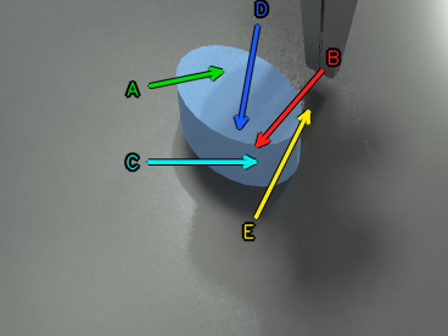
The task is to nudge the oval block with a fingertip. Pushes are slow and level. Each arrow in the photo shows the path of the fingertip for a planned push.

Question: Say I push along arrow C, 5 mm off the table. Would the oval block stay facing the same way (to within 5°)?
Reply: No.
